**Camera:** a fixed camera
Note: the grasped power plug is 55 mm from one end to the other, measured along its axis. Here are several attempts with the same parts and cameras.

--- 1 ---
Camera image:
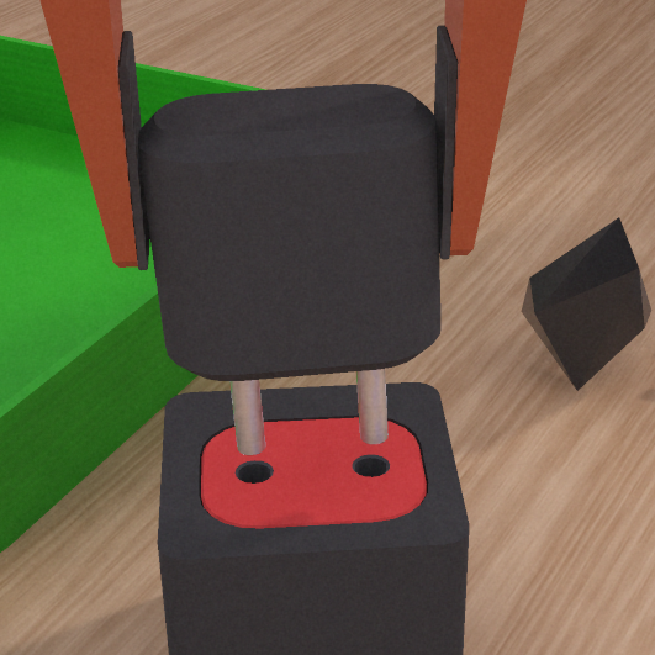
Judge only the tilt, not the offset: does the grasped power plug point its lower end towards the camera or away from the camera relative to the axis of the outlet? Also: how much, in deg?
2 degrees towards
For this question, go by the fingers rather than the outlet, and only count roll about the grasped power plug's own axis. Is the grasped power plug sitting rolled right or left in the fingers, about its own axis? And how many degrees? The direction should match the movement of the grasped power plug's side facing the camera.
0 degrees
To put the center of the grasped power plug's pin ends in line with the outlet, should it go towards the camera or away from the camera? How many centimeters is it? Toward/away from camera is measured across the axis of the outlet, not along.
0.75 cm away
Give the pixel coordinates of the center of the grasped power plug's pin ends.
(313, 444)
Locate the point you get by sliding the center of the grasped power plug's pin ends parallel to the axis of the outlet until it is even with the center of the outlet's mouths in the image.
(314, 496)
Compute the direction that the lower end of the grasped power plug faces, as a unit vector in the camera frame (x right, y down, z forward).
[0.03, 0.85, 0.52]

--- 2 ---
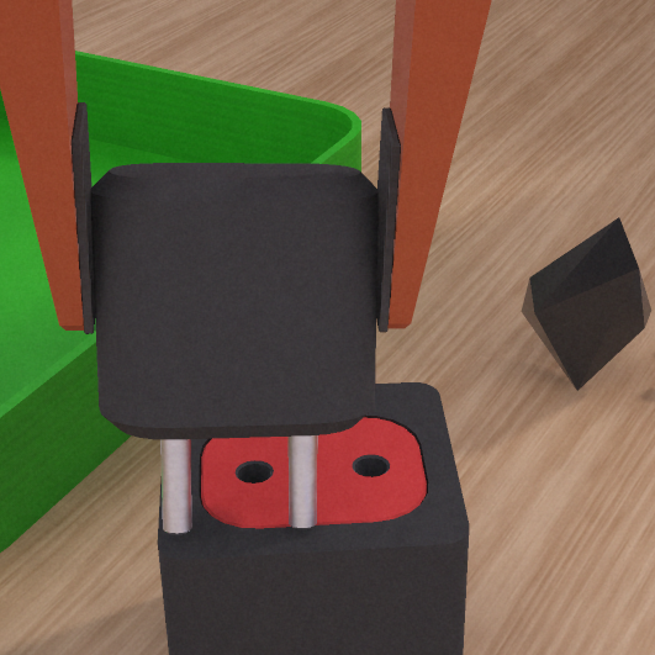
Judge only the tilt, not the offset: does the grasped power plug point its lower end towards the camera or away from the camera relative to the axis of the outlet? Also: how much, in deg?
17 degrees towards
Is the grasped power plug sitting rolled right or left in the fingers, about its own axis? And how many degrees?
1 degree right
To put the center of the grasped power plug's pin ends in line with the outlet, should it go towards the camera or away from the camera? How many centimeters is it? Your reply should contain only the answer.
1.59 cm away
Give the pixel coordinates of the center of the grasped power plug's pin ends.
(240, 528)
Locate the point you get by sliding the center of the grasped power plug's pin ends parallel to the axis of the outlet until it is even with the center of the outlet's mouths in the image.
(241, 534)
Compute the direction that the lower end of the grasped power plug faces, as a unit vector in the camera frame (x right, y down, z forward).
[-0.03, 0.96, 0.28]

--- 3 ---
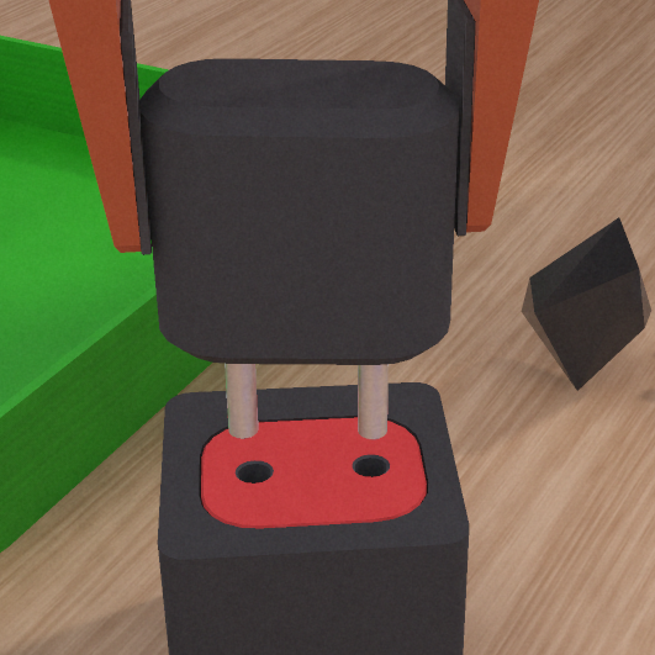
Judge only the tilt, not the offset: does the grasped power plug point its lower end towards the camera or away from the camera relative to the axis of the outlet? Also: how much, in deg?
0 degrees
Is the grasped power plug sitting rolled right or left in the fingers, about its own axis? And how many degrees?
8 degrees left
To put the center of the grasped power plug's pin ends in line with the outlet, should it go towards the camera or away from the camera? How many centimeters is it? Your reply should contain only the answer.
1.51 cm away
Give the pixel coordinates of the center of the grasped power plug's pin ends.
(308, 432)
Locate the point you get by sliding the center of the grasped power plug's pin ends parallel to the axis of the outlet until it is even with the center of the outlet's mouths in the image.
(310, 526)
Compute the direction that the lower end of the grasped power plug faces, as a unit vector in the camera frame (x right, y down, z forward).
[-0.03, 0.83, 0.56]

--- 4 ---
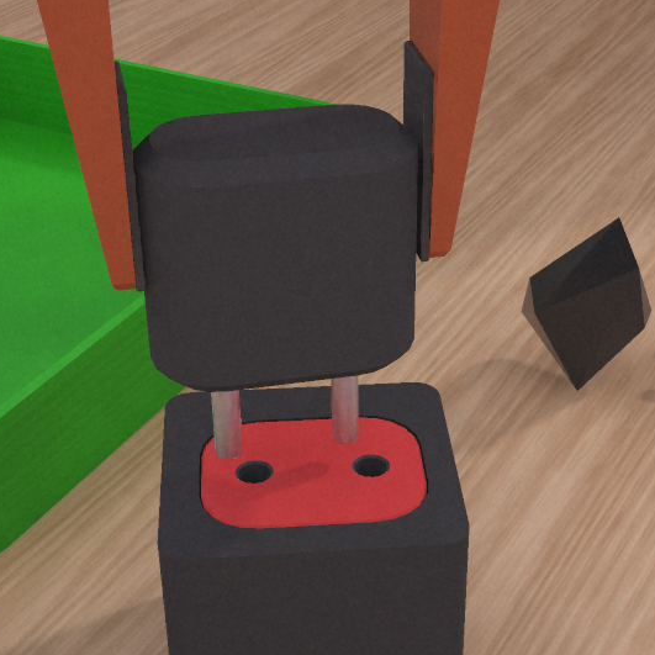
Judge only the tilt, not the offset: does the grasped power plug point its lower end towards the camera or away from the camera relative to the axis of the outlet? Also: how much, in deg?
0 degrees
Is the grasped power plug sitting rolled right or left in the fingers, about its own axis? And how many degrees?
0 degrees
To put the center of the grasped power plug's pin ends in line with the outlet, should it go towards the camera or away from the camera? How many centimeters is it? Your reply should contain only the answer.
0.08 cm towards
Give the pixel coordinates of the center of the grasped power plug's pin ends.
(287, 445)
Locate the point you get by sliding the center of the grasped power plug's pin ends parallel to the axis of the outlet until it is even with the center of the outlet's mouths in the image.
(288, 466)
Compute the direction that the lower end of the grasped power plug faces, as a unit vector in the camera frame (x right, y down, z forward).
[-0.02, 0.83, 0.55]

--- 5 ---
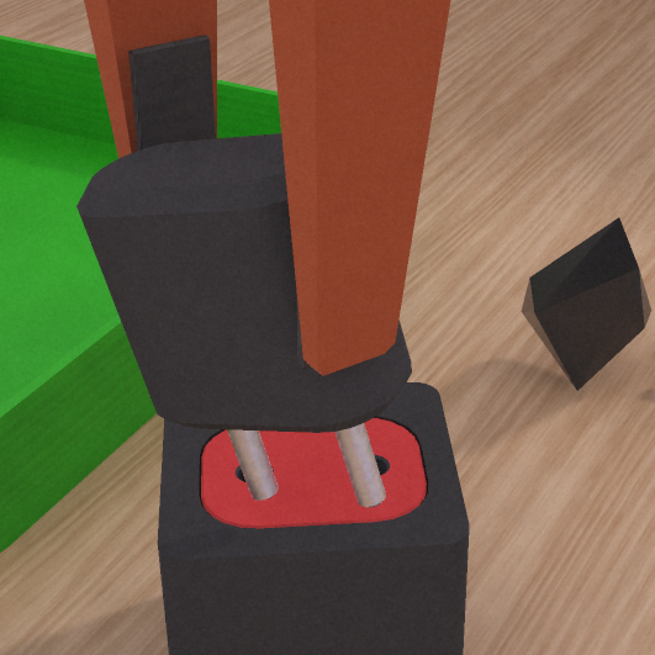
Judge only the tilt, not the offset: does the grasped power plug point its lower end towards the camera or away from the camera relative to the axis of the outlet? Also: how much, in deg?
6 degrees towards
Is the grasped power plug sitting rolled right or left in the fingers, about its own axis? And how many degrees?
29 degrees right
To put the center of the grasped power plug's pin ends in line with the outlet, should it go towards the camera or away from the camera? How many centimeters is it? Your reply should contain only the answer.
1.81 cm away
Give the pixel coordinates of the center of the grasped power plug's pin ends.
(318, 497)
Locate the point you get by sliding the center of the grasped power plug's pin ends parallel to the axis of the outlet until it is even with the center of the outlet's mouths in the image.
(319, 538)
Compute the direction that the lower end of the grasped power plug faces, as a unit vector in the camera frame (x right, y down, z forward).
[0.24, 0.85, 0.47]

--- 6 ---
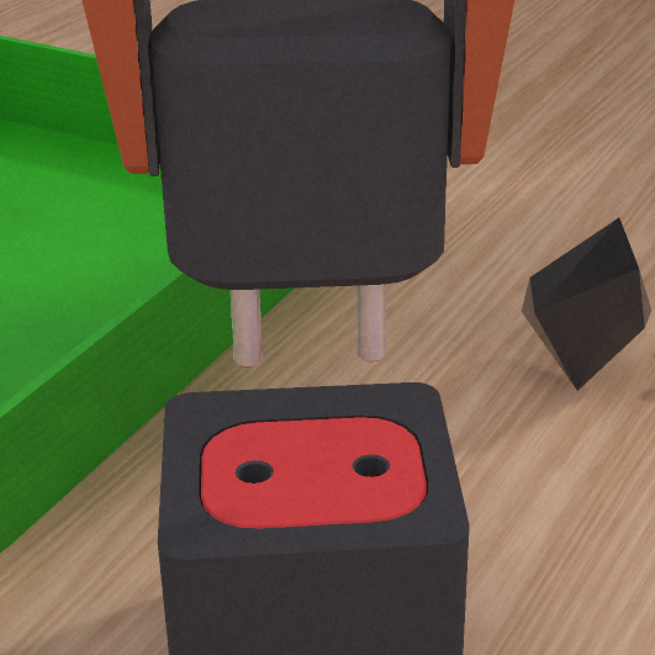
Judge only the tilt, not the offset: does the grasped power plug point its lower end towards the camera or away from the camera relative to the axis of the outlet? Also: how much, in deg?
0 degrees
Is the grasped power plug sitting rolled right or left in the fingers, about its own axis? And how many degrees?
0 degrees
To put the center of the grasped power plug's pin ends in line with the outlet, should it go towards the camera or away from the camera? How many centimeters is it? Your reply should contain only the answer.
0.00 cm
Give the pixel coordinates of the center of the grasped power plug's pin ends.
(310, 358)
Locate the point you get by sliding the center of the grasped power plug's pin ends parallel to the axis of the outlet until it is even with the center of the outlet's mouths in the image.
(312, 468)
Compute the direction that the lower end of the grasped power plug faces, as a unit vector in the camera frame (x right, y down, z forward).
[-0.02, 0.83, 0.55]

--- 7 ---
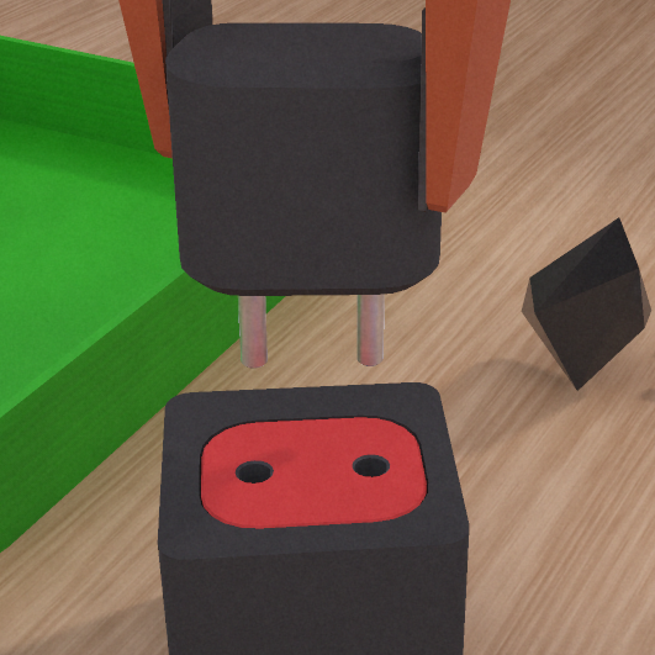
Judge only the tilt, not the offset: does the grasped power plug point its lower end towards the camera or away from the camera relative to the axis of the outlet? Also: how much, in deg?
0 degrees
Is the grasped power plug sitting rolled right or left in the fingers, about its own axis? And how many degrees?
26 degrees right
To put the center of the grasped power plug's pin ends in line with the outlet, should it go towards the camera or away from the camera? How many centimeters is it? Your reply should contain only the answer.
1.14 cm towards
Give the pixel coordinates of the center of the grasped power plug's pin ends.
(312, 361)
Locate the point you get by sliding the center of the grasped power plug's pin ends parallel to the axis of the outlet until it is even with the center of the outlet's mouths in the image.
(314, 428)
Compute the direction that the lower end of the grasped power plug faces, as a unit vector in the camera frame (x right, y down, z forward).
[-0.03, 0.83, 0.55]

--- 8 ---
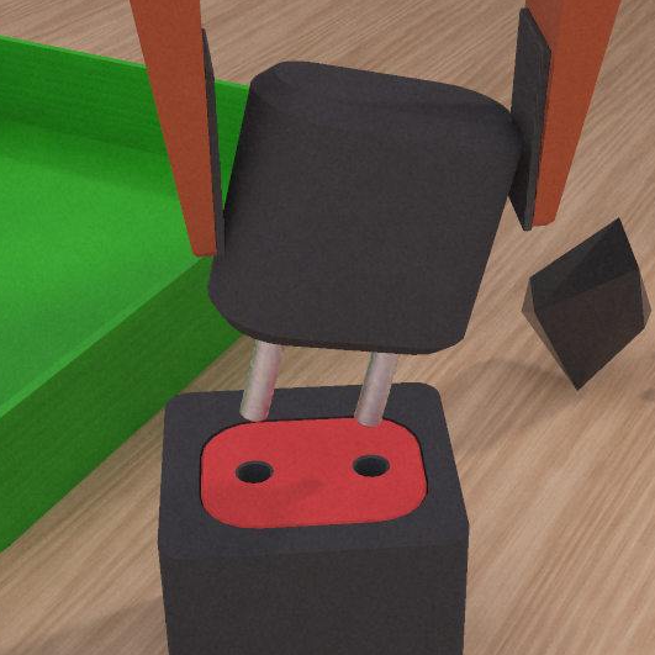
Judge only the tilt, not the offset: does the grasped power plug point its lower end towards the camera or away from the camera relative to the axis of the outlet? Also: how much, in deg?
4 degrees towards
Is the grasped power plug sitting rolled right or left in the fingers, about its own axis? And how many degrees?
7 degrees right
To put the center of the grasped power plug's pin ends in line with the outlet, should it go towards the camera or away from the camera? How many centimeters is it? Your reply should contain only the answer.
0.19 cm away
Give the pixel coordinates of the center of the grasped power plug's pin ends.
(310, 419)
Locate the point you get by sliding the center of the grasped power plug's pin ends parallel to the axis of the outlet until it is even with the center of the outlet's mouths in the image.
(312, 475)
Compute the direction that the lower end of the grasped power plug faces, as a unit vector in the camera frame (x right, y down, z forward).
[-0.26, 0.85, 0.46]
